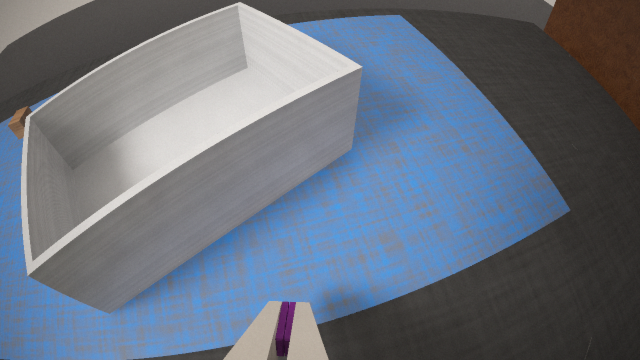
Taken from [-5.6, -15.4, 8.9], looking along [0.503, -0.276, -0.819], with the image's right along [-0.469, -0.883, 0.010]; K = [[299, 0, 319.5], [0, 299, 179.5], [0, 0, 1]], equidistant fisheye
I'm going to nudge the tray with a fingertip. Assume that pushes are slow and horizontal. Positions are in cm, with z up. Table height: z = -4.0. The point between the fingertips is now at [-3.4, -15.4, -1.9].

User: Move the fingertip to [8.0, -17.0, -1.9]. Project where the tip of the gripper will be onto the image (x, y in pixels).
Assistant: [231, 105]

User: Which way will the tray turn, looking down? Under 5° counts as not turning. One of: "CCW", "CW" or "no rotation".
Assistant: CCW

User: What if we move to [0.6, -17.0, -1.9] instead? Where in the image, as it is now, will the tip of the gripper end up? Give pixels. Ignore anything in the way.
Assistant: [283, 207]

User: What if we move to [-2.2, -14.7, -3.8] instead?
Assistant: [267, 300]

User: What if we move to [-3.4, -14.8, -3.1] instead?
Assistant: [279, 320]

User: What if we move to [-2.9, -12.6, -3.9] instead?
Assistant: [228, 332]

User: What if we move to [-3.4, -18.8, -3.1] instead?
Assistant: [366, 276]

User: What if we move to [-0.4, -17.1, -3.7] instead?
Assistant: [297, 242]

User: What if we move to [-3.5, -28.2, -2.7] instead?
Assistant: [507, 186]
